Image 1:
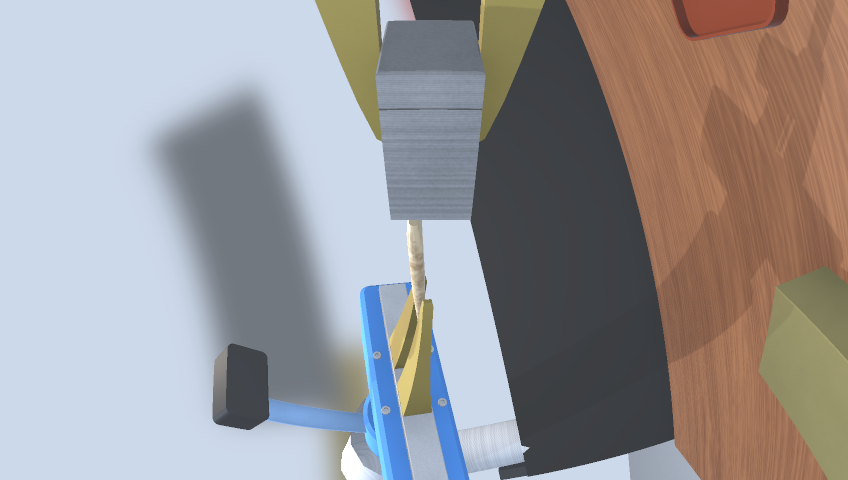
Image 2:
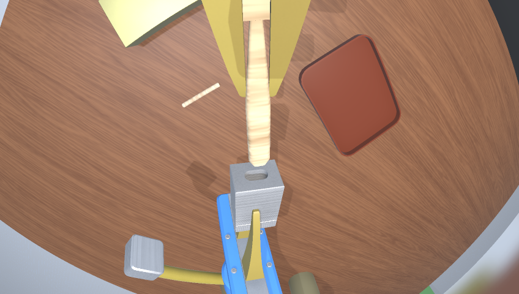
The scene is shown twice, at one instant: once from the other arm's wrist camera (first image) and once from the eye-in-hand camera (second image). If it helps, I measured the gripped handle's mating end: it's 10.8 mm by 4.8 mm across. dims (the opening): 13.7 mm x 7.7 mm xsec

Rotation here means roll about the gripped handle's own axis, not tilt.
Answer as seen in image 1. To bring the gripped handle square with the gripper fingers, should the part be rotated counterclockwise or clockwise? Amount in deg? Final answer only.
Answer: Counterclockwise, 12°
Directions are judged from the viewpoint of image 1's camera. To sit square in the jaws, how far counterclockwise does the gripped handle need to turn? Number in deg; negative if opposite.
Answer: 12
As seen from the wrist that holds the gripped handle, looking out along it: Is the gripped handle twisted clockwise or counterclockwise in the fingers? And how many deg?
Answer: Counterclockwise, 12°
